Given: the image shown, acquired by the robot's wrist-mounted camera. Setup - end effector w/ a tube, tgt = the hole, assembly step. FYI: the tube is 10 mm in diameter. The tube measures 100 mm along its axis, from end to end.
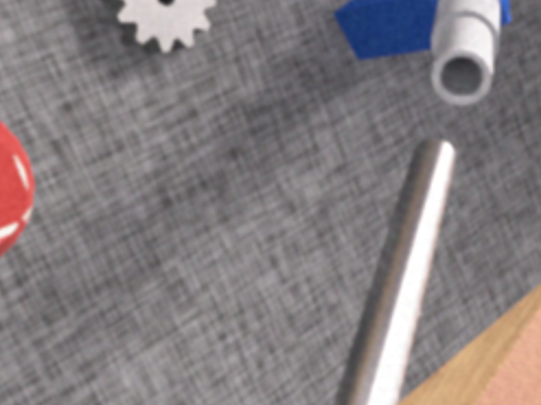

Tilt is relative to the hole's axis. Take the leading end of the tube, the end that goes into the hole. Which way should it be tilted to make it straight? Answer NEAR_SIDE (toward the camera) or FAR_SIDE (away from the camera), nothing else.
FAR_SIDE

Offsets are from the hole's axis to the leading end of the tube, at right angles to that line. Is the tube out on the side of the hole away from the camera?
Yes

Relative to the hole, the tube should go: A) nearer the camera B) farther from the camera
A

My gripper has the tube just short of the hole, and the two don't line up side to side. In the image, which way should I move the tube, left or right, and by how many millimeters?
Right, 4.2 mm

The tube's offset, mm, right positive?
-4.2 mm

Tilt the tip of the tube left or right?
Left

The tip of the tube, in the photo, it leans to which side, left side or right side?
right

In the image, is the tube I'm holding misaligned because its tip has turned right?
Yes
